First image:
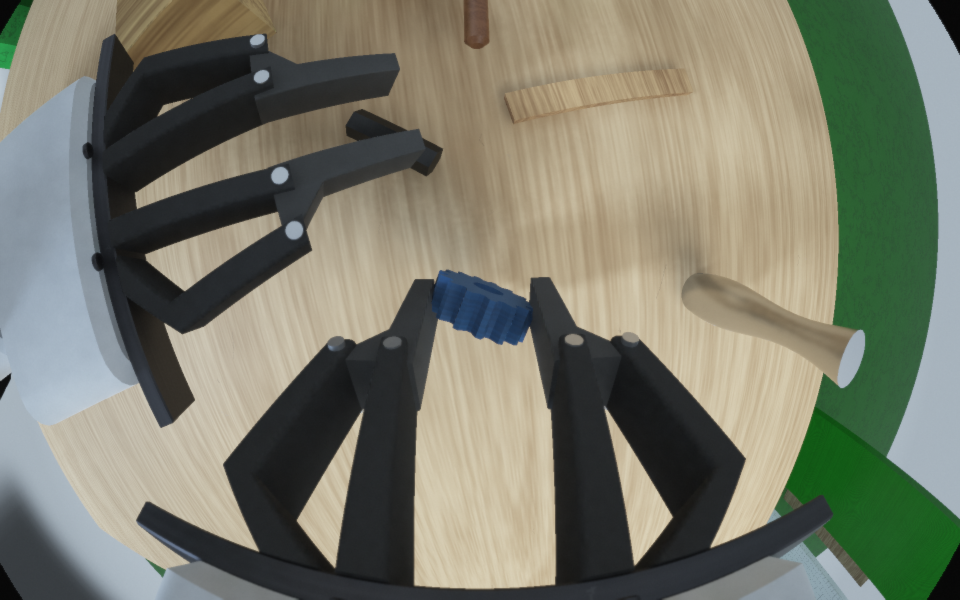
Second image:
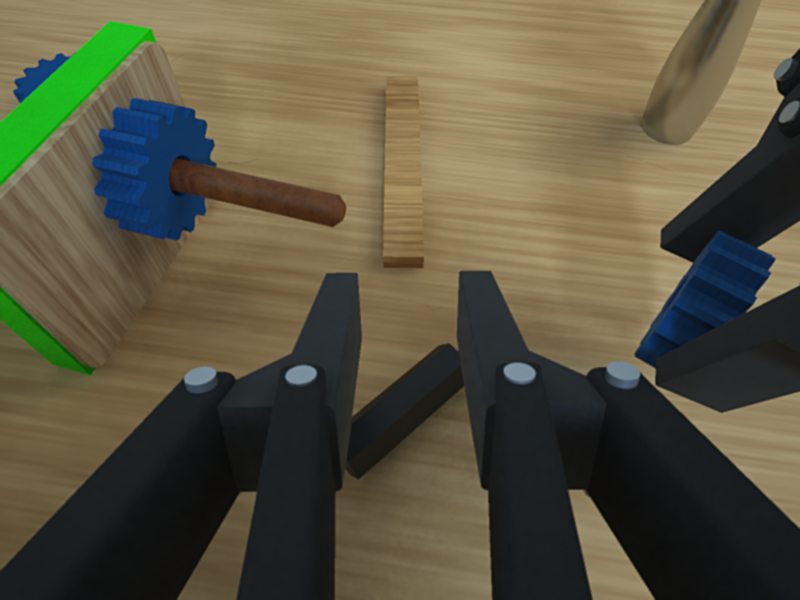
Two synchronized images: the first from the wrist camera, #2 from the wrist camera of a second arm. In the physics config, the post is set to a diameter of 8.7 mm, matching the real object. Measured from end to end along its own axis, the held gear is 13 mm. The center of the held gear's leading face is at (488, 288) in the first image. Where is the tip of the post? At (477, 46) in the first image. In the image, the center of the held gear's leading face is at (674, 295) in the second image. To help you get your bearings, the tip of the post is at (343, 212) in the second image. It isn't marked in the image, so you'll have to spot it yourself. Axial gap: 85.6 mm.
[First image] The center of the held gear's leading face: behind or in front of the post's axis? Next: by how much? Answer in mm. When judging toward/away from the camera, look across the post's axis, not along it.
behind, 5.4 mm
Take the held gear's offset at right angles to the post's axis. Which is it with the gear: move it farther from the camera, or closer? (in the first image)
Move it closer to the camera, 5.4 mm.
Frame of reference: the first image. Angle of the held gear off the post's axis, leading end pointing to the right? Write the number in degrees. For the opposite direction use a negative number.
+22
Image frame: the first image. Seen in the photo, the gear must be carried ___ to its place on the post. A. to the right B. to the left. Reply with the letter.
B
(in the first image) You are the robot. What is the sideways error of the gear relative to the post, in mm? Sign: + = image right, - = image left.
+2.2 mm
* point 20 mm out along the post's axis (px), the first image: (478, 96)
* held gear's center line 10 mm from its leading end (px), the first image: (478, 314)
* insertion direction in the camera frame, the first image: [-0.02, -0.97, -0.22]
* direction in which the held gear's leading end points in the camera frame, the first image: [0.35, -0.91, -0.20]
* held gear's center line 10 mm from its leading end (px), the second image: (714, 316)
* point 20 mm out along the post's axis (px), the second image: (417, 229)
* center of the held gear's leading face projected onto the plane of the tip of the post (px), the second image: (347, 220)
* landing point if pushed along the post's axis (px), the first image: (483, 52)
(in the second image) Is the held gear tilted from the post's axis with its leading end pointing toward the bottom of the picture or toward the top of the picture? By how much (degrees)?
up, 16°
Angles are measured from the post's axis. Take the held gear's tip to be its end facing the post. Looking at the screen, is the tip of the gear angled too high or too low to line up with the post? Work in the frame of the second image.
Too high
